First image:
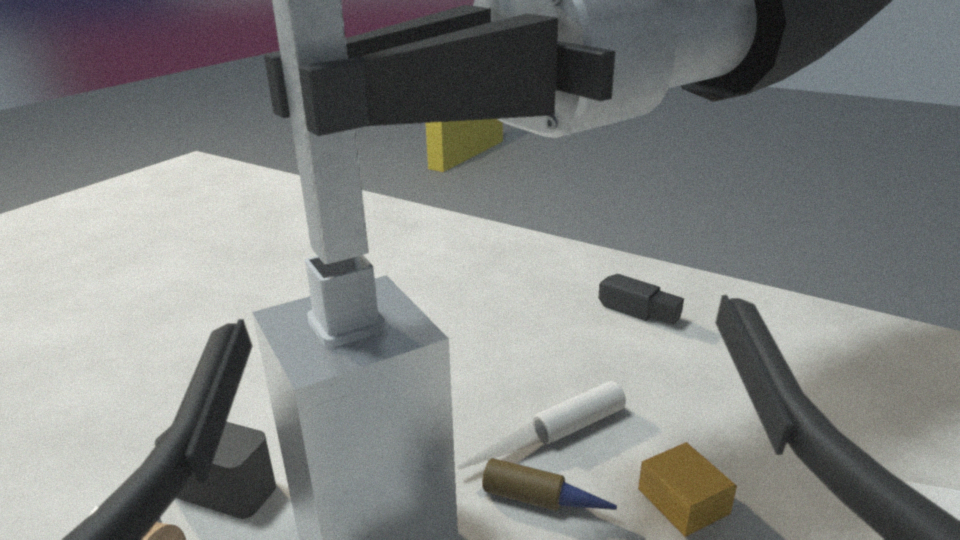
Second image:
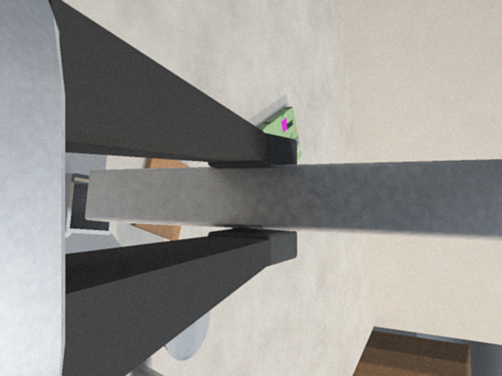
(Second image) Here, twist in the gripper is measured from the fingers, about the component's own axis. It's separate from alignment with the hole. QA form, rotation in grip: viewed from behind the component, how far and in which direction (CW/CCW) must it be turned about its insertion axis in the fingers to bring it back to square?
7° CCW
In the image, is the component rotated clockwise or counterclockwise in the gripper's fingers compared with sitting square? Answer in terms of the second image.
clockwise
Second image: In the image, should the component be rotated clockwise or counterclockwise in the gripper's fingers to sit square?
counterclockwise
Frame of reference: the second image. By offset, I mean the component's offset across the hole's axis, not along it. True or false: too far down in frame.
False
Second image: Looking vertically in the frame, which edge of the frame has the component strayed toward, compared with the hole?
The top edge
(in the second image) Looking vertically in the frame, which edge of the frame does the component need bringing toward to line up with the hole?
The bottom edge
